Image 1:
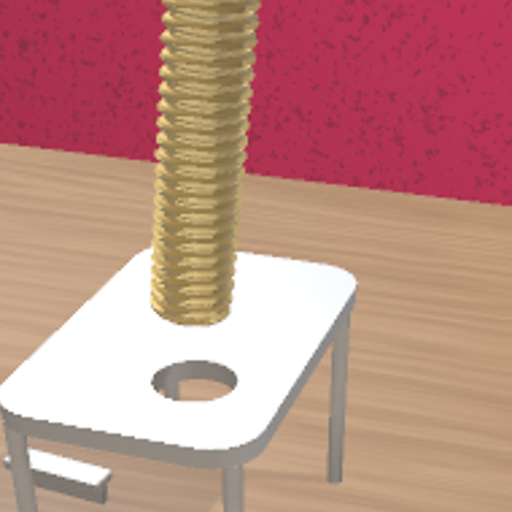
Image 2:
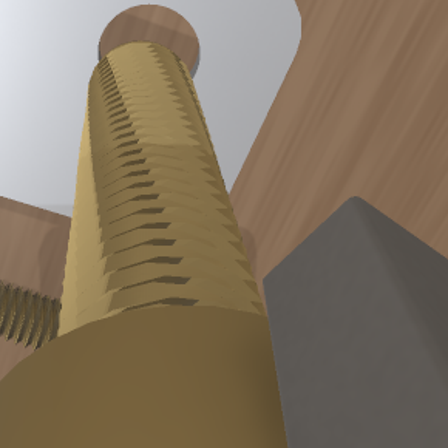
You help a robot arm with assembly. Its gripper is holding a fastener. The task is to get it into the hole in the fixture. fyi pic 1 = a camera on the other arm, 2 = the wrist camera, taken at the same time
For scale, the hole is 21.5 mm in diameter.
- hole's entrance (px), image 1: (194, 380)
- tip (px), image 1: (190, 307)
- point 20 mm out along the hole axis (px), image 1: (191, 304)
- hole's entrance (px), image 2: (149, 54)
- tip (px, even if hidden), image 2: (140, 90)
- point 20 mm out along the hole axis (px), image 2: (148, 91)
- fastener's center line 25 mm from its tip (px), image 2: (144, 134)
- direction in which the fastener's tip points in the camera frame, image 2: [-0.05, -0.40, 0.92]
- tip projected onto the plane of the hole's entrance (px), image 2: (141, 56)
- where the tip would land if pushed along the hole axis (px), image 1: (193, 377)
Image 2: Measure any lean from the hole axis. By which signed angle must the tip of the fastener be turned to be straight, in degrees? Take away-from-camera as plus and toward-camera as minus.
-6°
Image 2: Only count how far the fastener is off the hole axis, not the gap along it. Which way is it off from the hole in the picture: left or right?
Left
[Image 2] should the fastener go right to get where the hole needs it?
yes
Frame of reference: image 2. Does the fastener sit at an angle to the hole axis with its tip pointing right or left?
left
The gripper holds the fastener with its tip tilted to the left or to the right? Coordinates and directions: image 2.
The tip is tilted to the left.
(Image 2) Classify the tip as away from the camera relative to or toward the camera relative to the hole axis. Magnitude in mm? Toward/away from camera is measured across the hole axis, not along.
away, 0.3 mm
